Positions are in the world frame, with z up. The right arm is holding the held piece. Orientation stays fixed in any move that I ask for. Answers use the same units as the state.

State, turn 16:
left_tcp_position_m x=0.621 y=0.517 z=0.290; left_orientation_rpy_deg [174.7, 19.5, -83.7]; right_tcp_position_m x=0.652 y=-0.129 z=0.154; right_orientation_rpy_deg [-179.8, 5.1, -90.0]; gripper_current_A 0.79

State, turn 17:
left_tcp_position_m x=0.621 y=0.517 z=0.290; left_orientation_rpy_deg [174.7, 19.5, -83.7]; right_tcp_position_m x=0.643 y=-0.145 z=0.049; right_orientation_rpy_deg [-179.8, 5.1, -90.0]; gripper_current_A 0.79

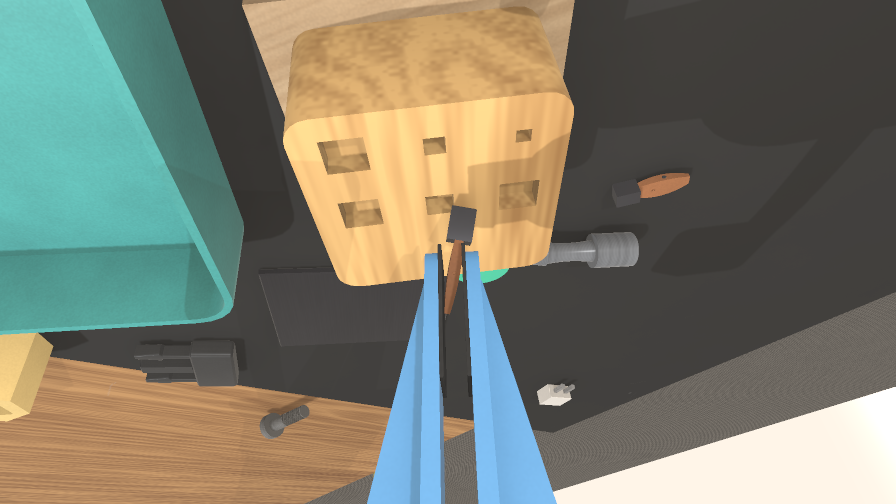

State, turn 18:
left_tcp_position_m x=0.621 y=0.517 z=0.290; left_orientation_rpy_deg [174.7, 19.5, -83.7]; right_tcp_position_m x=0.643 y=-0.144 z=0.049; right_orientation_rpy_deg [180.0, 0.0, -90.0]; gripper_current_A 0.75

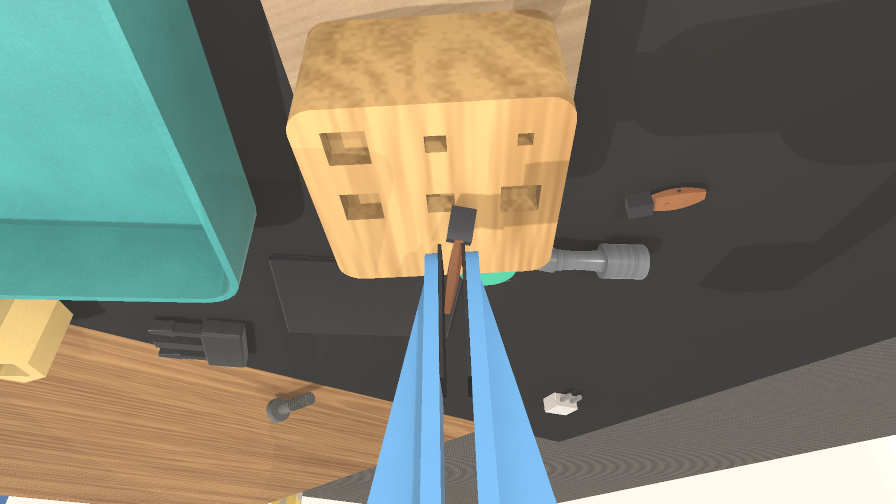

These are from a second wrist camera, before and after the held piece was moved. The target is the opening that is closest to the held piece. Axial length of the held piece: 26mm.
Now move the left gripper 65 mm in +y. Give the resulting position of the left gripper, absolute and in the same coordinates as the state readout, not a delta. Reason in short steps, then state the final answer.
Now at x=0.621 y=0.517 z=0.290
Move by x=0.000 y=0.065 z=0.000
x: 0.621 + 0.000 = 0.621
y: 0.517 + 0.065 = 0.582
z: 0.290 + 0.000 = 0.290
=> x=0.621 y=0.582 z=0.290
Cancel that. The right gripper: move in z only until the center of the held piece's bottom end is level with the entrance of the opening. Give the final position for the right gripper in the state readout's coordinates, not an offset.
x=0.643 y=-0.144 z=0.046
